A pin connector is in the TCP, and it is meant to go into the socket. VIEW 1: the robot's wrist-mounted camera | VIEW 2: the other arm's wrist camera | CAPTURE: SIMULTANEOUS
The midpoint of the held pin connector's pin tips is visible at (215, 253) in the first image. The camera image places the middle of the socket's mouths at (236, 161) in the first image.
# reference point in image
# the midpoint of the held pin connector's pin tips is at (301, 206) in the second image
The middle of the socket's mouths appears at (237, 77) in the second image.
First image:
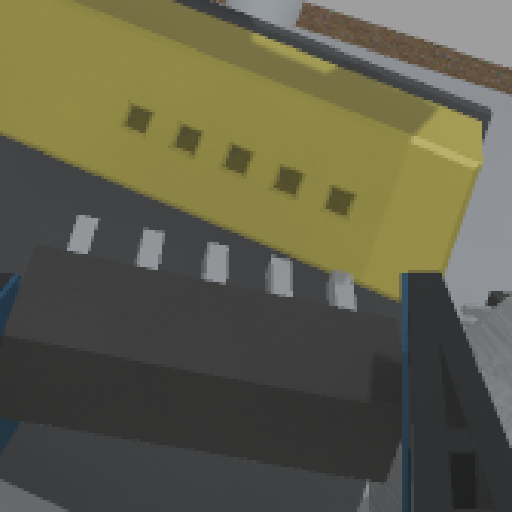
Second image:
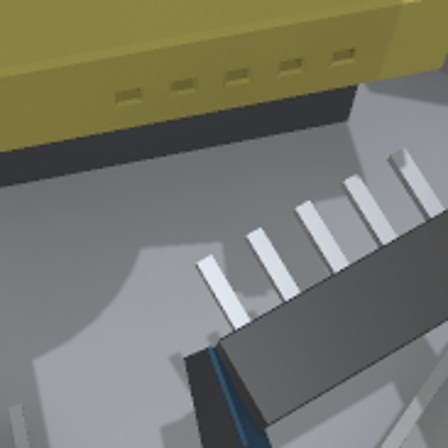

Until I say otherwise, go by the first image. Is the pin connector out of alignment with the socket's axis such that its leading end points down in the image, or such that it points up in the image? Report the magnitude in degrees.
Up, 16°
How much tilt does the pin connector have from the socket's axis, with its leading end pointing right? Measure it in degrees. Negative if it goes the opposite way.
-13
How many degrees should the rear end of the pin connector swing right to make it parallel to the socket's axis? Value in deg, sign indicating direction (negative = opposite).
-13
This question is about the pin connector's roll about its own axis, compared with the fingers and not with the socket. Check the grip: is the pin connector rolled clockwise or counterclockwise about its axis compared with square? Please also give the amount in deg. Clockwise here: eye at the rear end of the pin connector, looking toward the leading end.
Clockwise, 19°
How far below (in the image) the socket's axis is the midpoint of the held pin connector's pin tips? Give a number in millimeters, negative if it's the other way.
5.5
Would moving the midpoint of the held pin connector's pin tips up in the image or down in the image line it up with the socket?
Up
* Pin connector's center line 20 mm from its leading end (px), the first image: (205, 382)
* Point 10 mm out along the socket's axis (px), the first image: (217, 181)
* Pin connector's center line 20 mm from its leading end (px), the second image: (377, 329)
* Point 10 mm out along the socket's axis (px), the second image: (255, 136)
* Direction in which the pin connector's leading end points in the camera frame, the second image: [-0.50, -0.84, 0.21]
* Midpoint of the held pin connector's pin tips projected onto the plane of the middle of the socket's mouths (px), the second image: (265, 86)
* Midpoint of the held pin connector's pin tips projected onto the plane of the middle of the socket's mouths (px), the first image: (254, 201)
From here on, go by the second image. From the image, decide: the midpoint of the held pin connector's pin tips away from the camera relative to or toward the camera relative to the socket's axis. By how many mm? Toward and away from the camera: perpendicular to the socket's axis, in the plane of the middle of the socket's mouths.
Away, 5.1 mm
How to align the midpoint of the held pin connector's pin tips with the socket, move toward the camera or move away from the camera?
Toward
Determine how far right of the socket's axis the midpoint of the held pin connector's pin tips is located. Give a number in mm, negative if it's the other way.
3.4
